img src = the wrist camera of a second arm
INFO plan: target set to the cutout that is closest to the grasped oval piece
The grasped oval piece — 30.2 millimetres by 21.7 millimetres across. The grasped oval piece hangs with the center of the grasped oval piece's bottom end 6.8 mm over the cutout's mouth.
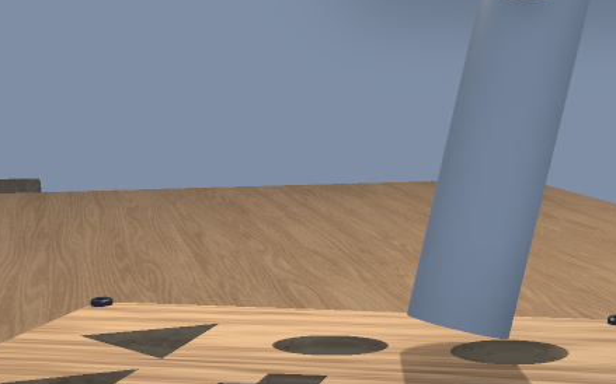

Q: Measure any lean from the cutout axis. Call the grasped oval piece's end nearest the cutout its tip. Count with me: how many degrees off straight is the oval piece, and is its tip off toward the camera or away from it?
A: 9 degrees, toward the camera.
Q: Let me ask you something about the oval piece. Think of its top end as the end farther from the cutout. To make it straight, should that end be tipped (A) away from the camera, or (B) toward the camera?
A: B
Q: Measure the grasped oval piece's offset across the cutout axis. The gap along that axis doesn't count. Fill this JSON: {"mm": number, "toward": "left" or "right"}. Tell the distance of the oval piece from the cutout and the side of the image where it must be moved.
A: {"mm": 14.8, "toward": "right"}
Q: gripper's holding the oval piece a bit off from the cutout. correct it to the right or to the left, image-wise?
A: to the right
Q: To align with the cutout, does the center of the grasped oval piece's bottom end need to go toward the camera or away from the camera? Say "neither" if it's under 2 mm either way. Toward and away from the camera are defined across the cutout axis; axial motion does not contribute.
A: Toward
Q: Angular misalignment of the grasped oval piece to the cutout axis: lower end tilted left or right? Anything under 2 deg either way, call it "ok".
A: Left
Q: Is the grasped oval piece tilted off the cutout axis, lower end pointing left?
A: Yes
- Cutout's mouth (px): (509,351)
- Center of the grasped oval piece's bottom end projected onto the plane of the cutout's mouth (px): (458,349)
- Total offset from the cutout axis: 15.1 mm
